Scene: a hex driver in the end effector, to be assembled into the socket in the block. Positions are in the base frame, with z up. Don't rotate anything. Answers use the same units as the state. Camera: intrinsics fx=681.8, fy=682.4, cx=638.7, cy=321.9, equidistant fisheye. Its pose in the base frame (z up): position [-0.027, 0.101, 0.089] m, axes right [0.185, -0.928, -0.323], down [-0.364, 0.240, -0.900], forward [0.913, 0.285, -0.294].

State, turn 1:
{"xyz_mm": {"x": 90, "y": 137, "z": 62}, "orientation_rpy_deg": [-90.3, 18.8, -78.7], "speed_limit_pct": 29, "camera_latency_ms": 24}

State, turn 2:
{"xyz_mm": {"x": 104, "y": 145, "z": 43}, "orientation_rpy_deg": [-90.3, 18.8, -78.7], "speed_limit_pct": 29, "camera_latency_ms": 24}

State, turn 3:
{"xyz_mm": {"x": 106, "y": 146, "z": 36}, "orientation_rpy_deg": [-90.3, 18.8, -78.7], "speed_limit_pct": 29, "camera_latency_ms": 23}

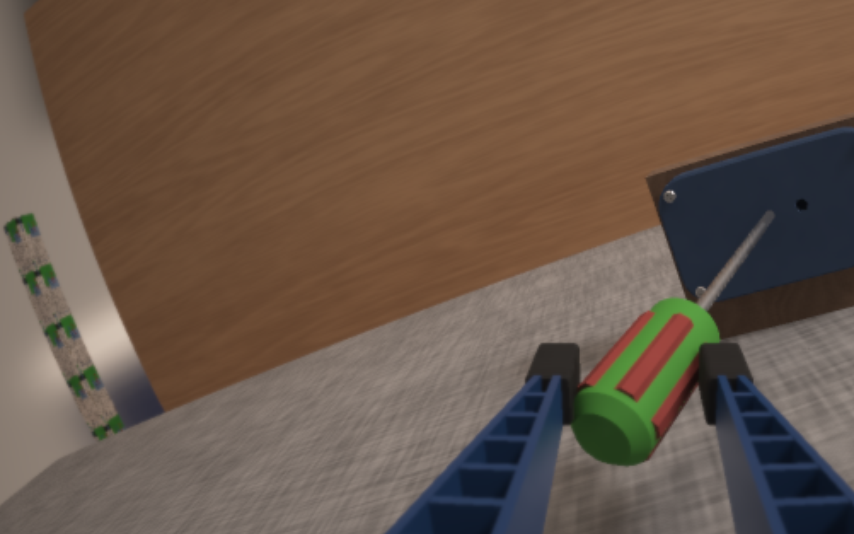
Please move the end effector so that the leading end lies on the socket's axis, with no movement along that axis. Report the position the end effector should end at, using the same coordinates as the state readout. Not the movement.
{"x": 106, "y": 135, "z": 36}

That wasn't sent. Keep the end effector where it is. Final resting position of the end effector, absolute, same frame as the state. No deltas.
{"x": 106, "y": 146, "z": 36}
